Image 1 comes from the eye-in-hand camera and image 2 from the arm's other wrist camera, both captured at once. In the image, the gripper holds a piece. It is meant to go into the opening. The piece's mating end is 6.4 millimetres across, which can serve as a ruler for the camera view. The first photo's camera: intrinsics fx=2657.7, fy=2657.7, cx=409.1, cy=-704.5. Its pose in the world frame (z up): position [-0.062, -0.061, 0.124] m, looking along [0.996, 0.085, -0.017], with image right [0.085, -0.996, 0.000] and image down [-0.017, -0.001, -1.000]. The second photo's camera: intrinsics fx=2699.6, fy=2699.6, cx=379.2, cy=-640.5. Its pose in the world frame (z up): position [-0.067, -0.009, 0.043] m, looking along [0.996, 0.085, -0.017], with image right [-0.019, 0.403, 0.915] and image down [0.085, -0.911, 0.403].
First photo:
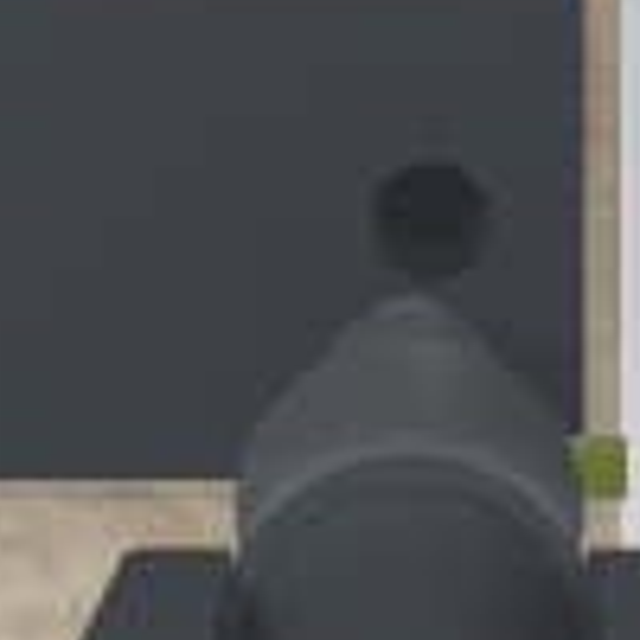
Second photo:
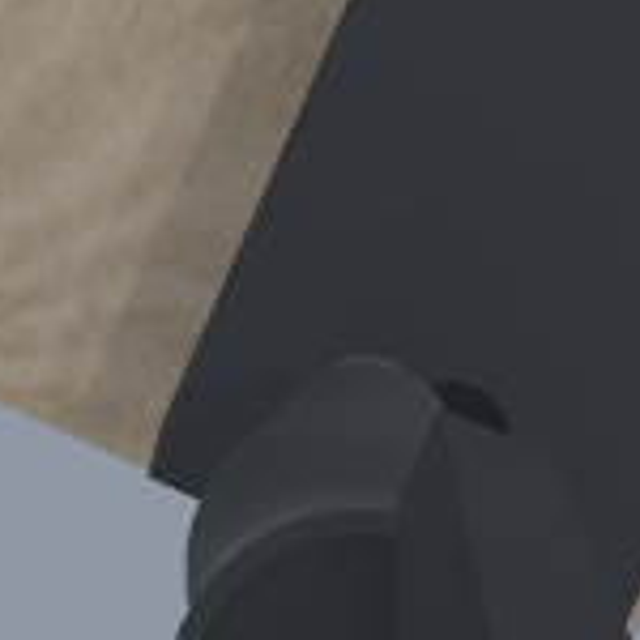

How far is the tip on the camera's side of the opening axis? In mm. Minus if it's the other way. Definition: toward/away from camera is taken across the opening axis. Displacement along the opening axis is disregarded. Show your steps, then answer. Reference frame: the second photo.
The second photo: tip at (365, 412), opening at (450, 443)
The first photo: tip at (409, 353), opening at (431, 222)
Let g be the gap along the axis, d the offset away from the second photo's camera, and s the offset to the right in the second photo
s ≈ -4.7 mm
In the second photo it looks -1.6 mm out along the axis: 0.37 g + 0.93 d + 0.04 s = -1.6
In the first photo it looks 6.8 mm out along the axis: 0.35 g - 0.34 d - 0.87 s = 6.8
Solving: g = 4.5 mm, d = -3.3 mm
=> 3.3
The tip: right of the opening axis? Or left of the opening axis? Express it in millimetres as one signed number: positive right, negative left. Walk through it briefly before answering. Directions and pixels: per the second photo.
Tip at (365, 412), opening at (450, 443)
Gap along the axis ≈ 4.5 mm
Pushed straight in, it lands at (367, 381)
Its miss has a component of 84.3 px left
Scale that way ≈ 17.94 px/mm
Offset = 84.3 / 17.94 = 4.7 mm
=> -4.7
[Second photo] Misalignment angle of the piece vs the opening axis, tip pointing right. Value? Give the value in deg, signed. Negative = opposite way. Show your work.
Tip at (365, 412)
20 mm back along its center line: (363, 579)
If it were straight, that would be at (356, 577)
The difference has a component of 6.9 px right
At about 21.42 px/mm, that's 6.9 / 21.42 = 0.3 mm
Its rear end leans asin(0.3 / 20) = 1° that way, so its tip points left
=> -1
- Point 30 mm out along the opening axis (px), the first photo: (437, 463)
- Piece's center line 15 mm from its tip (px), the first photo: (409, 475)
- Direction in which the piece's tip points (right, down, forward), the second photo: [0.00, 0.00, 1.00]
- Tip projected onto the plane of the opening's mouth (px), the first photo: (409, 320)
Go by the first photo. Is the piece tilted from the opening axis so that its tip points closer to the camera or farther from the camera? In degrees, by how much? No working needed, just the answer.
1° farther
